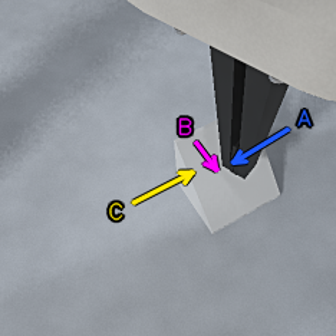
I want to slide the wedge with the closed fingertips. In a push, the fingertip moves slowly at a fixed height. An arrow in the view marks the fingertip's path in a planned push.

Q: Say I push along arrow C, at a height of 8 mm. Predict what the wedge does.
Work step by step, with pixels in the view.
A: The push goes from (133, 202) to (192, 172).
In the view, it goes mostly right.
The center of mass is at (224, 169). Projected to the push's height, it's at (223, 175).
The push's line passes above the center of mass.
Pushing right, above the center of mass, turns it clockwise.
Answer: It slides, and turns clockwise by about 10° (seen from above).
